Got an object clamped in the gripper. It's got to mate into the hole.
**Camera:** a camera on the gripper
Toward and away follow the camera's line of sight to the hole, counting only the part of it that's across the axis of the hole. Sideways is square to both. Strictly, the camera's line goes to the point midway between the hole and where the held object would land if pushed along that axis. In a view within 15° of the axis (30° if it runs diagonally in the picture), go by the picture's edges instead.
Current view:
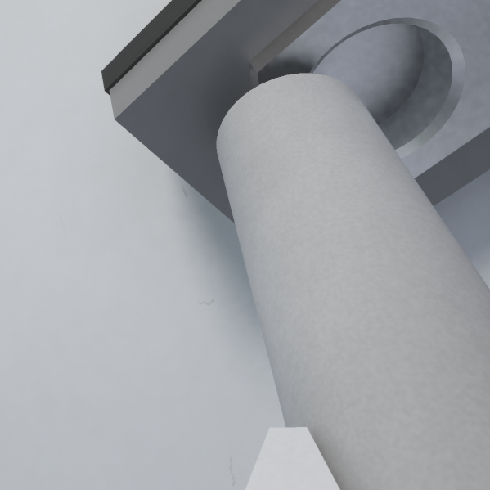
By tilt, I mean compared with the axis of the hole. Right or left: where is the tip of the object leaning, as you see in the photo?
right
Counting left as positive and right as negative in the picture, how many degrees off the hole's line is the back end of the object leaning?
7°
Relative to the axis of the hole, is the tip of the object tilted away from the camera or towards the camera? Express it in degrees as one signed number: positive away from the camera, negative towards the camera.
-1
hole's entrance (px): (378, 99)
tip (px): (289, 138)
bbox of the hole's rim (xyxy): [303, 26, 456, 162]
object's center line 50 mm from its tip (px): (353, 284)
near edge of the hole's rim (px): (337, 51)
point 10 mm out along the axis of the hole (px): (398, 116)
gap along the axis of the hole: 4.8 mm
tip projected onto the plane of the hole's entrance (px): (283, 129)
